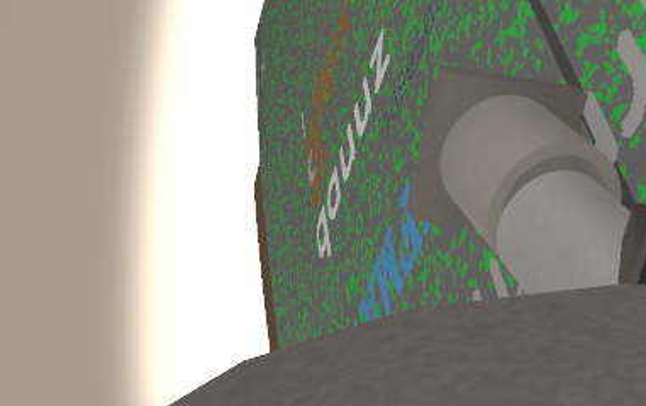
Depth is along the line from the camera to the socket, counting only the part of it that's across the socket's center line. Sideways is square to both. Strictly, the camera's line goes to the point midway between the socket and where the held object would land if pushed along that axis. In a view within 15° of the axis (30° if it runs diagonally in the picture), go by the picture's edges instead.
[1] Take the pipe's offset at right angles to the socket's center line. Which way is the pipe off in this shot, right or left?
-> It's off to the left.
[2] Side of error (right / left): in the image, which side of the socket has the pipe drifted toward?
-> Left
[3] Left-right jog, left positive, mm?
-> -2 mm
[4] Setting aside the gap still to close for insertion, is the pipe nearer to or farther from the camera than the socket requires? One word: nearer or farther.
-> nearer
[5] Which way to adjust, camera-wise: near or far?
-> Far.
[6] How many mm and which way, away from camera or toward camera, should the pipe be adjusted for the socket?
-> 3 mm away from the camera.
